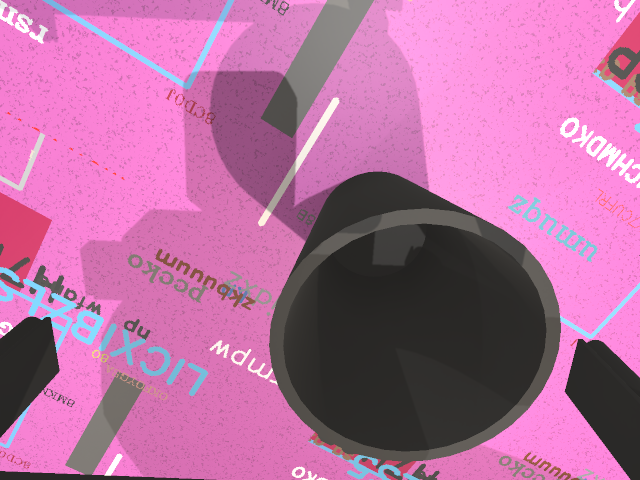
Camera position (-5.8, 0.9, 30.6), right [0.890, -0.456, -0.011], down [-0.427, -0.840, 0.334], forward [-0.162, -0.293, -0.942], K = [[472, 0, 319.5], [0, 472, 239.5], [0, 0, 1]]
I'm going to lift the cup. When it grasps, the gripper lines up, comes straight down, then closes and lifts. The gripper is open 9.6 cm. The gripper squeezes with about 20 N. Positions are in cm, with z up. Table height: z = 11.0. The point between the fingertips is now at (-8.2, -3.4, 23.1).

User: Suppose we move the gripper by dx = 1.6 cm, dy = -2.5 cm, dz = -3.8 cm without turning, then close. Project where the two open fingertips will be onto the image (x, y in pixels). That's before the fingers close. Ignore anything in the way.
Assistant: (234, 315) and (585, 329)

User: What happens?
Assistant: It's held firmly, and lifts cleanly.

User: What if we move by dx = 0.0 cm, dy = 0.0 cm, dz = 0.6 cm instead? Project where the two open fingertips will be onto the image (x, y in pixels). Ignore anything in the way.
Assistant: (39, 361) and (585, 383)

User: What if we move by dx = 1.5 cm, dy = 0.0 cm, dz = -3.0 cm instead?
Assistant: (171, 253) and (570, 269)
